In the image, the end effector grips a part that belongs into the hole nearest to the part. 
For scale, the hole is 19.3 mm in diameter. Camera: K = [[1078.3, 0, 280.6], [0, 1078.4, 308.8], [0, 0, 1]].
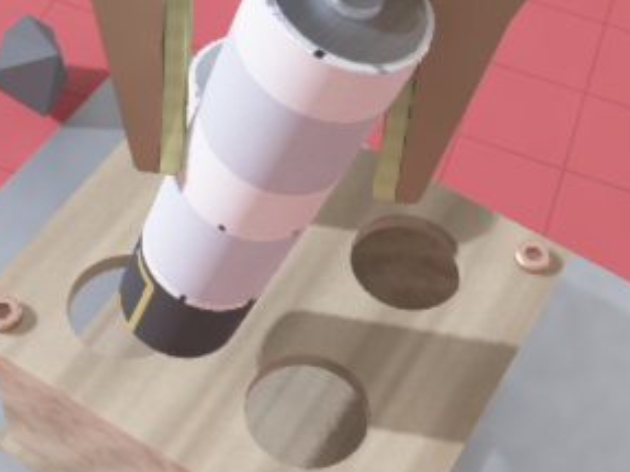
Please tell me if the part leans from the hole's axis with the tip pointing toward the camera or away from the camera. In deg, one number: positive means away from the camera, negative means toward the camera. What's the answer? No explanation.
4.0
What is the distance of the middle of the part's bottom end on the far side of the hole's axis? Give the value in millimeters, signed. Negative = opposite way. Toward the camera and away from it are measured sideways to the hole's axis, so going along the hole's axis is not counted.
-6.7
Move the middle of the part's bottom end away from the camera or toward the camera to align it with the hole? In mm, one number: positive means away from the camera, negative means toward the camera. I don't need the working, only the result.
6.7
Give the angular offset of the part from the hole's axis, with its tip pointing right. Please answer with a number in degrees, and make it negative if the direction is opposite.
-14.0
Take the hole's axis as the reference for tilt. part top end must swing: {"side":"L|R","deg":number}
{"side":"L","deg":14.0}
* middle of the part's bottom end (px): (179, 302)
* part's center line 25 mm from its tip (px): (229, 213)
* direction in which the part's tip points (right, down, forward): [-0.33, 0.45, 0.83]
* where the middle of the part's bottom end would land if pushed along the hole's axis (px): (179, 340)
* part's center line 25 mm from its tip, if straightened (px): (181, 199)
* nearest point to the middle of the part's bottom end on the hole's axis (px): (126, 265)
